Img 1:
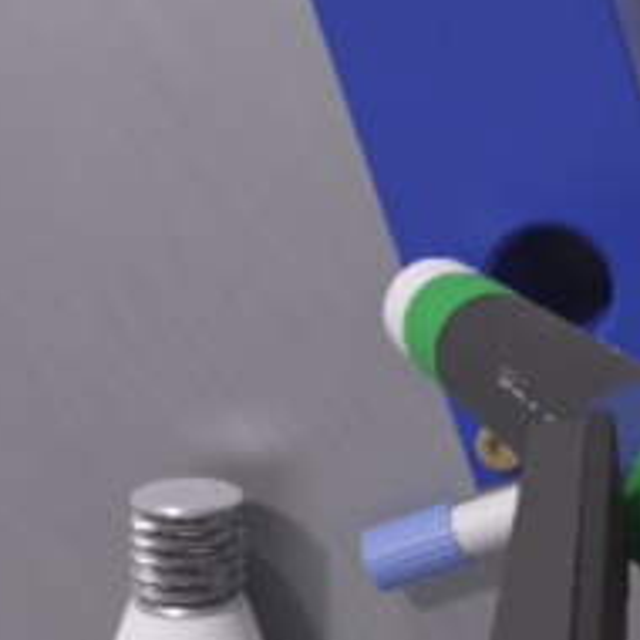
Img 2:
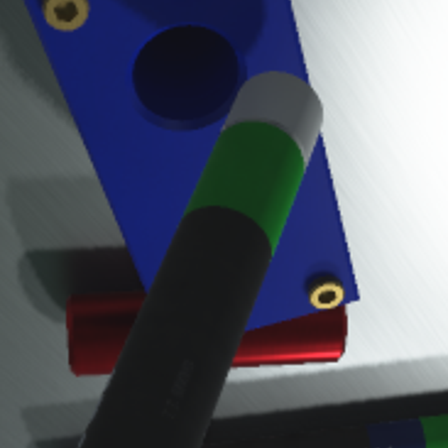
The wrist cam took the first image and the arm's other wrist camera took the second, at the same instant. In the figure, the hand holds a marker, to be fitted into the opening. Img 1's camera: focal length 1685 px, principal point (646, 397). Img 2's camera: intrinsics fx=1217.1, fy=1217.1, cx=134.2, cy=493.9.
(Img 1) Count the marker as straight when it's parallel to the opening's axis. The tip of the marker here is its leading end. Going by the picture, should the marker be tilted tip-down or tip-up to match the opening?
tip-up
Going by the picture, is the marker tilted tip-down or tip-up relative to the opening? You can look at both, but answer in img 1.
tip-down
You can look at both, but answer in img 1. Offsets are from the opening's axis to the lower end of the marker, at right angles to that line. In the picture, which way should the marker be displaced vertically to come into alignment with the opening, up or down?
Up
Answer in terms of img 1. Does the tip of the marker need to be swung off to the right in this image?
Yes.
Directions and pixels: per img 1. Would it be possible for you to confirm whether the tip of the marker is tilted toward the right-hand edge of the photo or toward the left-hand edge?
It is tilted toward the left-hand edge.
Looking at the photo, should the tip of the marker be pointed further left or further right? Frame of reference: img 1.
It should be pointed further right.
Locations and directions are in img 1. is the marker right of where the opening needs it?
no
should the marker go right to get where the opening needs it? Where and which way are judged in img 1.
yes
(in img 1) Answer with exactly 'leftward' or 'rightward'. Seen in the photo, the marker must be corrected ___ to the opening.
rightward
